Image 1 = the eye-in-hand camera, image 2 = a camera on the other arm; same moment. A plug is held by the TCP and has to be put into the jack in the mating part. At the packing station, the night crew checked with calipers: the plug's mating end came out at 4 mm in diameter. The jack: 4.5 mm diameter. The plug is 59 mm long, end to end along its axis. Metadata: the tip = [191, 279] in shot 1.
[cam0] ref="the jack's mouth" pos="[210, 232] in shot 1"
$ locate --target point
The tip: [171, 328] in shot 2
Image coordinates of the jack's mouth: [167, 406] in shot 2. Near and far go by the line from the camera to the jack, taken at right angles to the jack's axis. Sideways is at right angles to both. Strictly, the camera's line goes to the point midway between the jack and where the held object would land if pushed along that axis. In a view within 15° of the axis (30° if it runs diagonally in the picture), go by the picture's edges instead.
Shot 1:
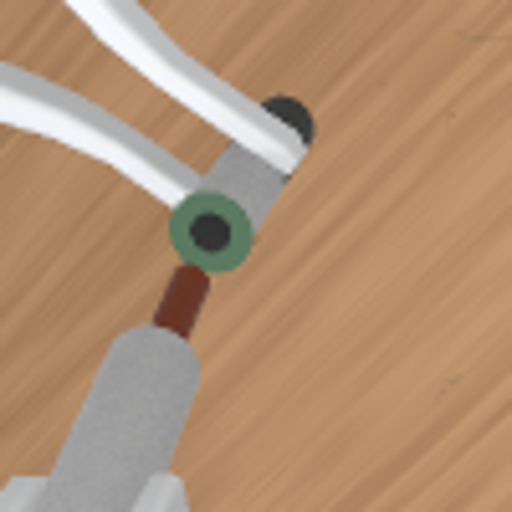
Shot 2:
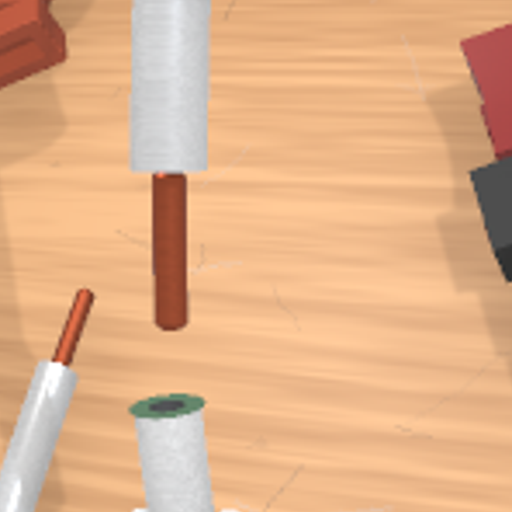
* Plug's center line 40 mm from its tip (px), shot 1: [98, 500]
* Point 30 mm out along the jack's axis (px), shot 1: [131, 350]
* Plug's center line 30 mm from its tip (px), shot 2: [170, 63]
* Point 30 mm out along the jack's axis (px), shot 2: [142, 146]
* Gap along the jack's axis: 9 mm
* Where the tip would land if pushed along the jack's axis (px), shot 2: [179, 403]
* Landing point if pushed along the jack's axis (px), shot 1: [213, 246]
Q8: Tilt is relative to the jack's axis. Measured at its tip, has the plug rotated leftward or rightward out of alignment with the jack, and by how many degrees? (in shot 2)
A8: Leftward, 4.3°
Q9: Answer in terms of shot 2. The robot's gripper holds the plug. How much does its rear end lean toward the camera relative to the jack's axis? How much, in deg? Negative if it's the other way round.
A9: -3.5
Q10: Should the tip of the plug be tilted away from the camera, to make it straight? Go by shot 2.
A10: Yes
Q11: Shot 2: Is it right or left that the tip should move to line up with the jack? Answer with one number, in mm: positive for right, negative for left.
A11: -2
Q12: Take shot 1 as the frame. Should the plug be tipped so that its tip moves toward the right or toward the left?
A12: Its tip should move toward the right.
